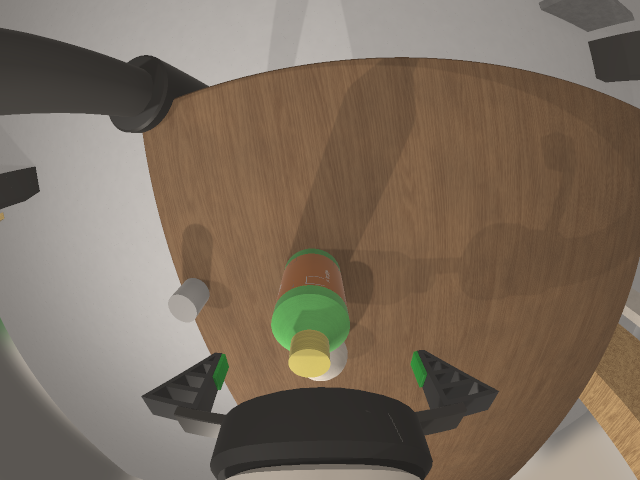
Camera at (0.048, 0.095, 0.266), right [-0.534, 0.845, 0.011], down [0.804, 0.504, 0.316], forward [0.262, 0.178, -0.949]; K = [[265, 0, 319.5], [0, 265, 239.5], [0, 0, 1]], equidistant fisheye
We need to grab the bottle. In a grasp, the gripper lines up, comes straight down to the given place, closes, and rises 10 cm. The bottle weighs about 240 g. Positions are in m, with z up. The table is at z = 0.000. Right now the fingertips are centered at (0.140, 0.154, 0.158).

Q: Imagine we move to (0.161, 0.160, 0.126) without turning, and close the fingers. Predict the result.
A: It's held firmly, and lifts cleanly.

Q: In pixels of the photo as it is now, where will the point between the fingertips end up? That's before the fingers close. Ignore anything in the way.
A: (310, 352)

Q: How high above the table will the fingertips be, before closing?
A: 0.126 m

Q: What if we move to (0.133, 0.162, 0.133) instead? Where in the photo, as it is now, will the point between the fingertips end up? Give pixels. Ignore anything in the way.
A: (335, 333)

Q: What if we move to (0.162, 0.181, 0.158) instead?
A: (336, 398)

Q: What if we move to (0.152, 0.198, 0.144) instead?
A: (364, 381)

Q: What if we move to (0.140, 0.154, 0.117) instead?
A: (318, 321)
